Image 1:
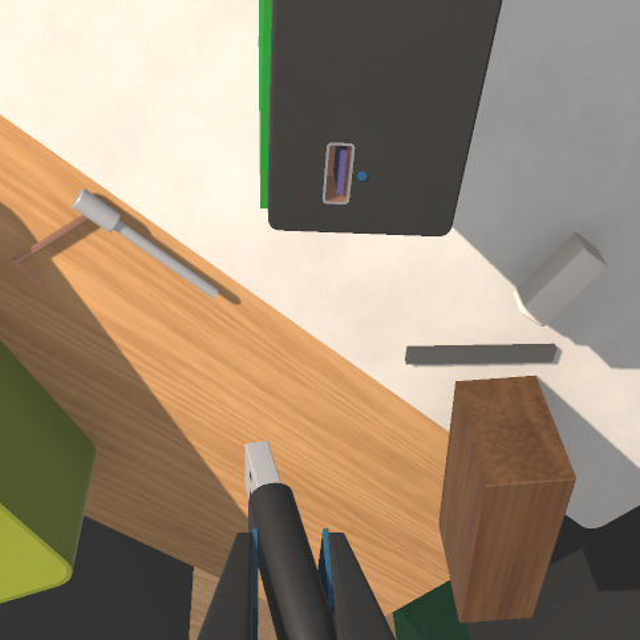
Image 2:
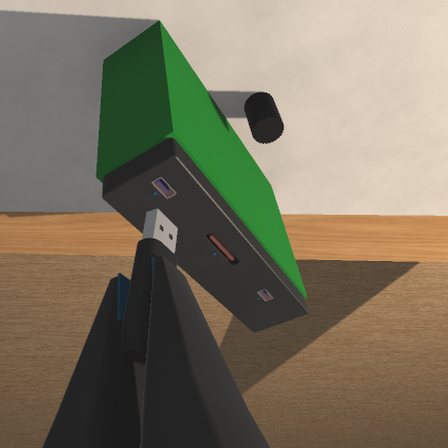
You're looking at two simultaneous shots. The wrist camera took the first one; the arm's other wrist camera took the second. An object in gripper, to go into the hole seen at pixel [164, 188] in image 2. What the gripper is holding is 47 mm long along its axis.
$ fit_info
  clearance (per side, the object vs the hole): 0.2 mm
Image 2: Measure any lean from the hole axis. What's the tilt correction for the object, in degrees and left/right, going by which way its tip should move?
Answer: 10° left
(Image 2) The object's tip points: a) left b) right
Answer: b
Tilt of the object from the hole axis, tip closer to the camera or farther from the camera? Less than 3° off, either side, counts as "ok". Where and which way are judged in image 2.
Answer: Closer
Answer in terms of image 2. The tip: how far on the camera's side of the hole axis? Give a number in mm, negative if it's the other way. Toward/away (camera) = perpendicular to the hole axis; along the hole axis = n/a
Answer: 36.9
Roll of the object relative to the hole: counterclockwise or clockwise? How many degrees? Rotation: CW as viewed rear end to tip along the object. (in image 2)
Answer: 0°
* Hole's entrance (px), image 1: (338, 174)
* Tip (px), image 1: (256, 462)
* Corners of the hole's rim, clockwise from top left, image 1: (329, 145), (352, 146), (346, 202), (324, 201)
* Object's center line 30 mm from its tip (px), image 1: (292, 589)
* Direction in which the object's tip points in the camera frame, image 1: [-0.26, -0.73, 0.63]
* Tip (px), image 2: (162, 220)
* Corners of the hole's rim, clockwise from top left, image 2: (152, 182), (161, 177), (175, 193), (167, 198)
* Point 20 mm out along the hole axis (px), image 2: (166, 219)
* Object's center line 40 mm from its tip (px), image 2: (145, 336)
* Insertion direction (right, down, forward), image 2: [-0.06, -0.75, 0.66]
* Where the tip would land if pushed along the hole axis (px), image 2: (154, 121)
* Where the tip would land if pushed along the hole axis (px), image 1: (255, 301)
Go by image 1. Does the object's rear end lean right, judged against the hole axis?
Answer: Yes
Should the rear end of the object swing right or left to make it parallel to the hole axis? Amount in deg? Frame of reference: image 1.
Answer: Left, 12°
